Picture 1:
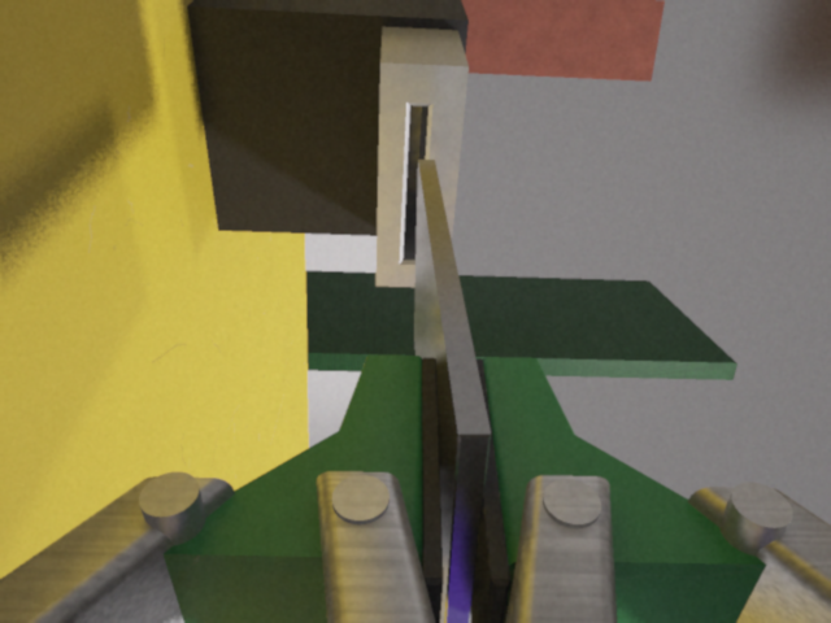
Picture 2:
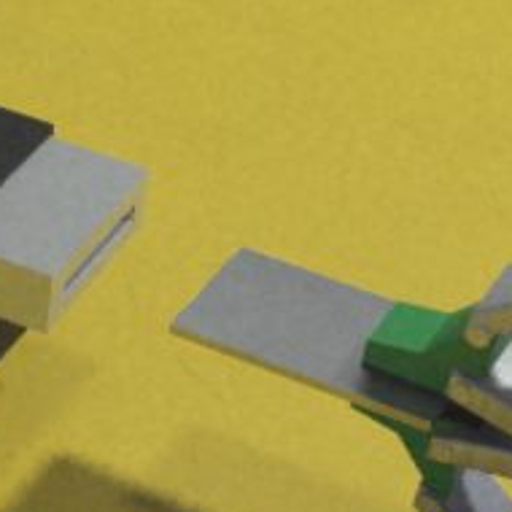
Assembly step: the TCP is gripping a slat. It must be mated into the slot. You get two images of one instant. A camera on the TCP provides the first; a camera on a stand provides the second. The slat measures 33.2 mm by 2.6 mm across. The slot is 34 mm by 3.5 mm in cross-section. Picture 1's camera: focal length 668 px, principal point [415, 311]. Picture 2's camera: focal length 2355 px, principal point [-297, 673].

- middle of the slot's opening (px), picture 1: [414, 190]
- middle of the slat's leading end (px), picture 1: [423, 253]
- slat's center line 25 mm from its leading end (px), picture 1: [434, 340]
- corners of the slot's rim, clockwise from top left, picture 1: [410, 106], [428, 107], [418, 262], [402, 261]
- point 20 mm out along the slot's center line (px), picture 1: [417, 240]
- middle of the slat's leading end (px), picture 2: [205, 288]
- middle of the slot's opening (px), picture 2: [99, 251]
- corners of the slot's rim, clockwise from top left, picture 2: [133, 207], [131, 220], [64, 295], [66, 283]
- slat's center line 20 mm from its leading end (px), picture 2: [287, 319]
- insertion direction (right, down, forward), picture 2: [-0.84, -0.38, 0.39]
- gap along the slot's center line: 26.5 mm
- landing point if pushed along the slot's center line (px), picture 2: [97, 251]
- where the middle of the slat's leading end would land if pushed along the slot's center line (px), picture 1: [418, 184]
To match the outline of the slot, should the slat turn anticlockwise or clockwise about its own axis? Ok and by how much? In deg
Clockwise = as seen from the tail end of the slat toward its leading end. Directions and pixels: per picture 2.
2° clockwise
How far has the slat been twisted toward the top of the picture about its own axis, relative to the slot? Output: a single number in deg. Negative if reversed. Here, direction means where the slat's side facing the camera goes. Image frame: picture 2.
-2
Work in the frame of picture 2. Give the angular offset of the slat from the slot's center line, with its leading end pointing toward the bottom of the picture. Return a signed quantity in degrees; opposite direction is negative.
-1
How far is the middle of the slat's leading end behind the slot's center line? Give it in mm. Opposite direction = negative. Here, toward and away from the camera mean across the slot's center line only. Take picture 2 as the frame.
-1.4
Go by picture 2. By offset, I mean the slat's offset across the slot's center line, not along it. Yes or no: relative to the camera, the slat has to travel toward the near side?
No
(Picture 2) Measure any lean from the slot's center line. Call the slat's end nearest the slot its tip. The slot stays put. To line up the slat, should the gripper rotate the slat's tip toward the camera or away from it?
Rotate the tip 3° toward the camera.
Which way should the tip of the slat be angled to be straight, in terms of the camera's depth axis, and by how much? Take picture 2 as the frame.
Toward the camera, 3°
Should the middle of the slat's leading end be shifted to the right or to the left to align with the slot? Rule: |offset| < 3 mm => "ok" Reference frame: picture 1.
ok
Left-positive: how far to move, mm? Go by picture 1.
0.9 mm
